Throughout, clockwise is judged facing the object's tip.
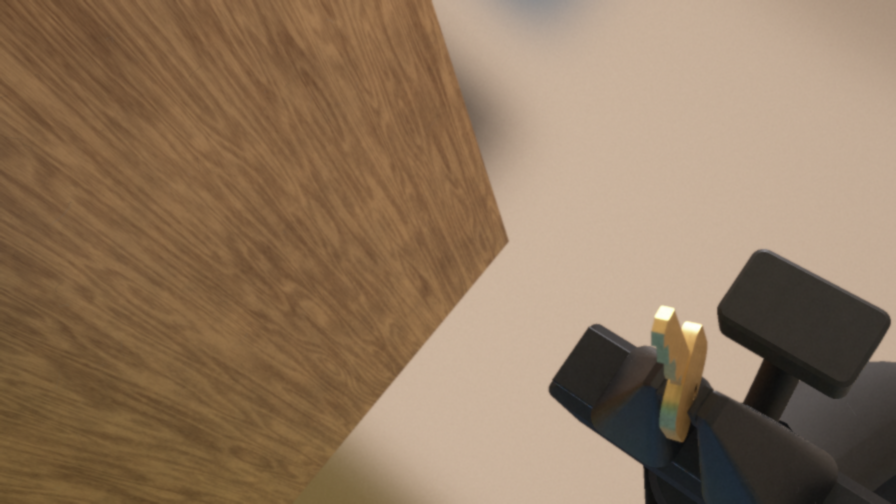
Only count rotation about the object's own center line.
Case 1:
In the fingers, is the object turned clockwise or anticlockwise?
Anticlockwise
